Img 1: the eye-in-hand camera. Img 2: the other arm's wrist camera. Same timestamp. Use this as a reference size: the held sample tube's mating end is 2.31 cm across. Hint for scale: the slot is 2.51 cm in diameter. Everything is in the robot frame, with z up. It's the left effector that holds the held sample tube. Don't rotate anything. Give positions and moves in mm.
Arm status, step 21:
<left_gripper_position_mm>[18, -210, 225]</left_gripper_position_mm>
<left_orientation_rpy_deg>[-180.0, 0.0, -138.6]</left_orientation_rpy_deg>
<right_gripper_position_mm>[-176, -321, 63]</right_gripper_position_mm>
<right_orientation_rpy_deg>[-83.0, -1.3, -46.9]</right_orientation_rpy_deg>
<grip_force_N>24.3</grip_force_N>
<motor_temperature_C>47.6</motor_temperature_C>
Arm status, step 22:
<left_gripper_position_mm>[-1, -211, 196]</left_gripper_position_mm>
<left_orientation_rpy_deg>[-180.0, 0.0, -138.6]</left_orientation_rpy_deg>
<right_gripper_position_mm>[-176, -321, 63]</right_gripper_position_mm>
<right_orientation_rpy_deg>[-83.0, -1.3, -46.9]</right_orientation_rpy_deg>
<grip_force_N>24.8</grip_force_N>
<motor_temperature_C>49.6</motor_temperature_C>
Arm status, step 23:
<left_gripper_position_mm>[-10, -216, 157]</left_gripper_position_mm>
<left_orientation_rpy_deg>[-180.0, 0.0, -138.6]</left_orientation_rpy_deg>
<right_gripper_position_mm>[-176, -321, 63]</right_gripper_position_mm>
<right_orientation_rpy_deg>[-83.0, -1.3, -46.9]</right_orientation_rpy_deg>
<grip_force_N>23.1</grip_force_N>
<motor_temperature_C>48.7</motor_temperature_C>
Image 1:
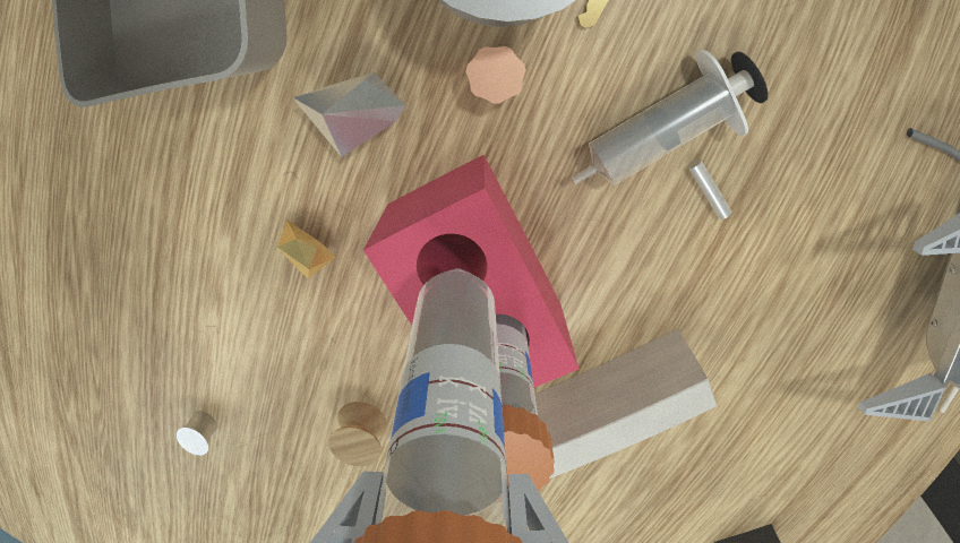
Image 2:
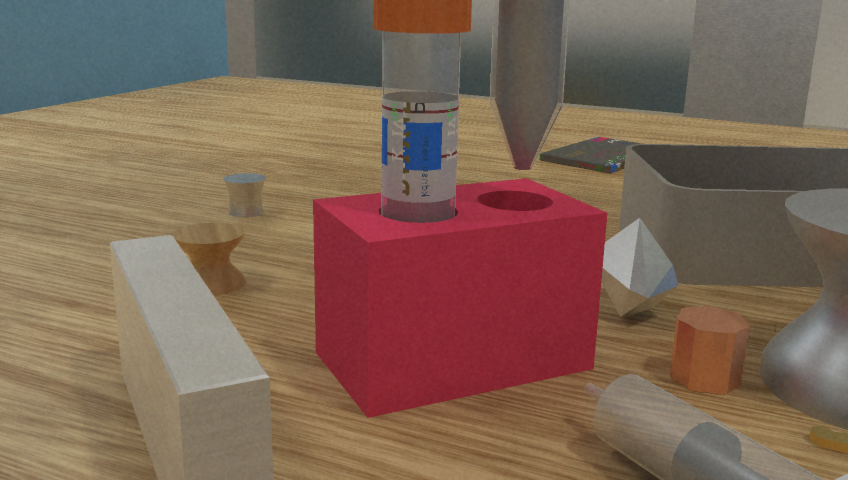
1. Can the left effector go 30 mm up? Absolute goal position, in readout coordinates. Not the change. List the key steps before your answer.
Now at [-10, -216, 157]
Move by [0, 0, 30]
x: -10 + 0 = -10
y: -216 + 0 = -216
z: 157 + 30 = 187
=> [-10, -216, 187]
